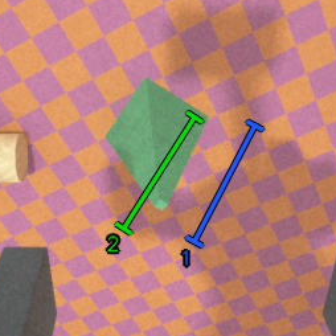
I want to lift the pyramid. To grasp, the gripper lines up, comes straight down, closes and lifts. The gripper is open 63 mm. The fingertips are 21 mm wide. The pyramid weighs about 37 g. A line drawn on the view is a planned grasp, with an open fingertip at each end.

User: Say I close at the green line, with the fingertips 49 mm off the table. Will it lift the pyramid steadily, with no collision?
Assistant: Yes.
